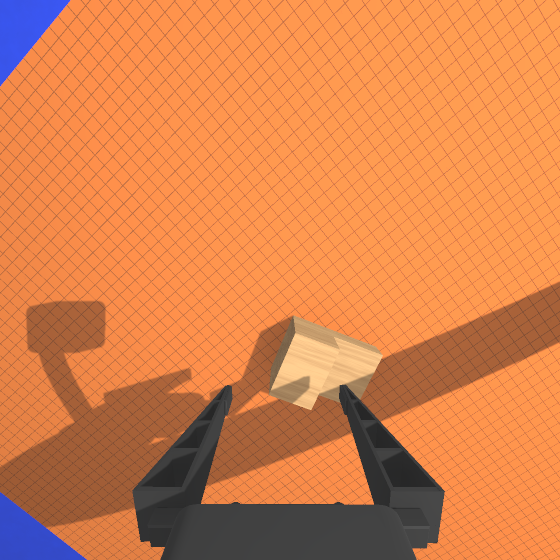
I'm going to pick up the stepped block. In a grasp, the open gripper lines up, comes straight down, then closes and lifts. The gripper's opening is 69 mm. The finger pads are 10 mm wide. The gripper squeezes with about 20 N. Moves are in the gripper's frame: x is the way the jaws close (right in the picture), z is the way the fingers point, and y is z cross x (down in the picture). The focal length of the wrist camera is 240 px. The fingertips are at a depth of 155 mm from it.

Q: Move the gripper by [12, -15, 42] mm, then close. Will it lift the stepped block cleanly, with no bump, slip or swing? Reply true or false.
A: true

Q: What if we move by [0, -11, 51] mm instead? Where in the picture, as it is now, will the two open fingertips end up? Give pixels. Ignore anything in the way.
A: [244, 341] and [325, 340]

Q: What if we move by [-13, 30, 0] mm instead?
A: [214, 431] and [317, 431]

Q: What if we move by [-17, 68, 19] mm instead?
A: [220, 453] and [308, 453]

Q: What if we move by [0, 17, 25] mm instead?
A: [240, 390] and [330, 389]

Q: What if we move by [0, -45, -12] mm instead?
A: [223, 335] and [346, 334]

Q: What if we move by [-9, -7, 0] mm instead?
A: [217, 382] and [325, 381]

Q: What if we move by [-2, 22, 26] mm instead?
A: [238, 395] and [328, 395]
